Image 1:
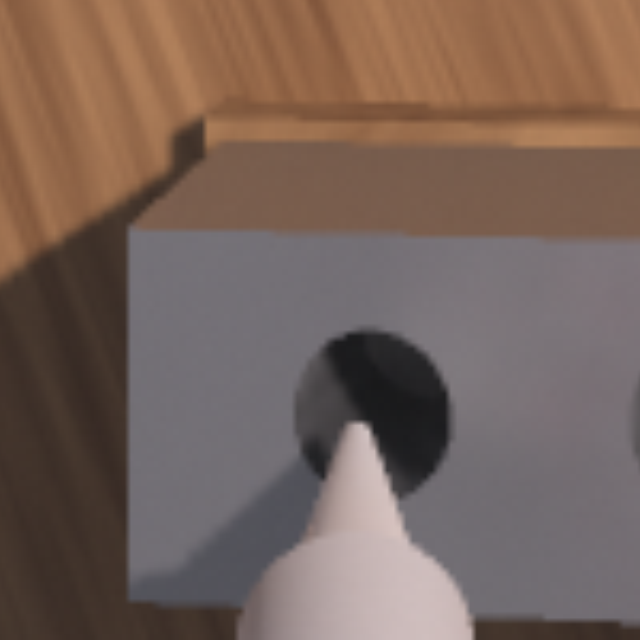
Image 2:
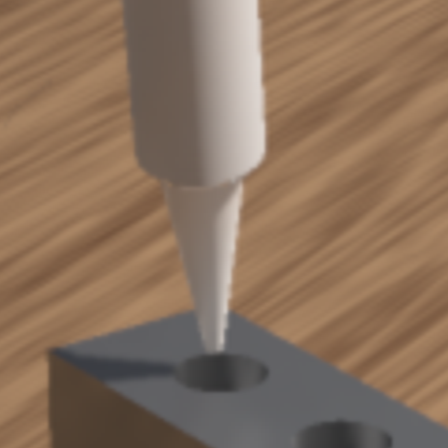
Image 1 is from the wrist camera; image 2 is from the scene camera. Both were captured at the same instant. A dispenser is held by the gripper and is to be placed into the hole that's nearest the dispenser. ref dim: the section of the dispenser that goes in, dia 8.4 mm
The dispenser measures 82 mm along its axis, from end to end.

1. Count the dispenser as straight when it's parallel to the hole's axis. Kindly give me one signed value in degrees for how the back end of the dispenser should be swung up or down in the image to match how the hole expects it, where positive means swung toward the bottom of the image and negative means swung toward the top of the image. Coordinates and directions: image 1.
-10.3°

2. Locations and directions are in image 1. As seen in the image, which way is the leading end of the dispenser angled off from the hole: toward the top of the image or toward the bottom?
top

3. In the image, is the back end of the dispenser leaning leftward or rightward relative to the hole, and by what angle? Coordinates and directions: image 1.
Rightward, 9.9°
